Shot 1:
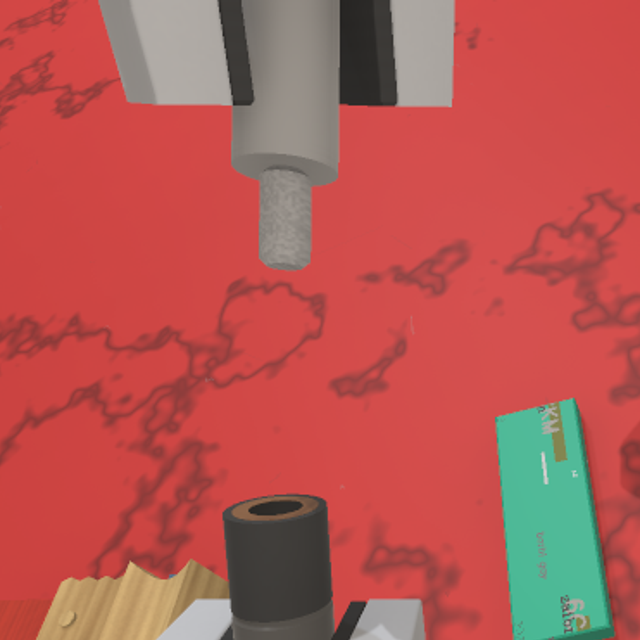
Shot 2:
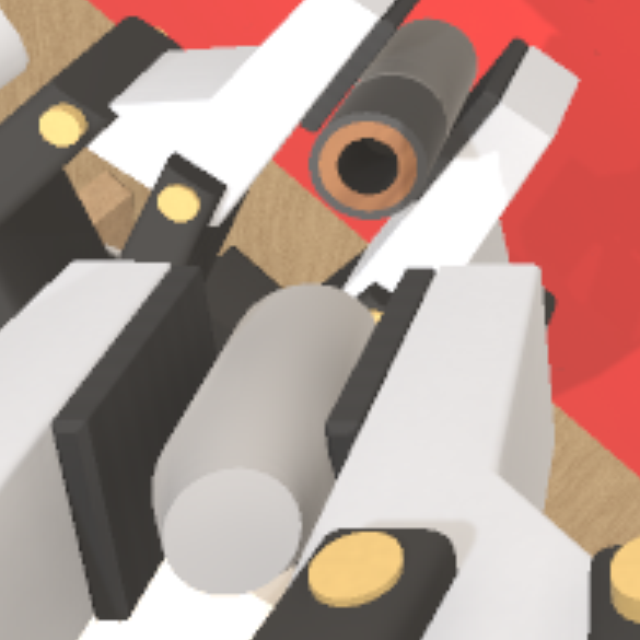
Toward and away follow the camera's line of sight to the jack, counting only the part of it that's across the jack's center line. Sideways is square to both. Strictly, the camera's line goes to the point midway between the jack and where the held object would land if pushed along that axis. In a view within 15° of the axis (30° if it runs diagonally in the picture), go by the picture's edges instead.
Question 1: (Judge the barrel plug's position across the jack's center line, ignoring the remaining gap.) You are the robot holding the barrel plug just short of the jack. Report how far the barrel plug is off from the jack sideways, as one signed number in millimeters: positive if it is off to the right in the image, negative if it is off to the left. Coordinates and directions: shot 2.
+3.1 mm
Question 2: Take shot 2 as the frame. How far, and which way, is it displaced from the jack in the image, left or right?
3.1 mm right
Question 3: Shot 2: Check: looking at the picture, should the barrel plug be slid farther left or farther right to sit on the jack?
Farther left
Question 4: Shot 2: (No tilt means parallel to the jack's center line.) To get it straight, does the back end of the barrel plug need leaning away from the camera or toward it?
Away from the camera
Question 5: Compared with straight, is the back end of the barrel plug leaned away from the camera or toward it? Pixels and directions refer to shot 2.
Toward the camera
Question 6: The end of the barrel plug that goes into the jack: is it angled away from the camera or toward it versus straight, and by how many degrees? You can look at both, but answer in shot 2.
Away from the camera, 13°
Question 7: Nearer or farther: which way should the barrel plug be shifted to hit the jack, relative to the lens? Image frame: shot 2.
Nearer
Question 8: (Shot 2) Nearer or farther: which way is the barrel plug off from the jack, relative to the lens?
Farther
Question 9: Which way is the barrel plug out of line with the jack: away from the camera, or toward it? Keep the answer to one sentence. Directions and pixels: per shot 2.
It is out of line away from the camera.
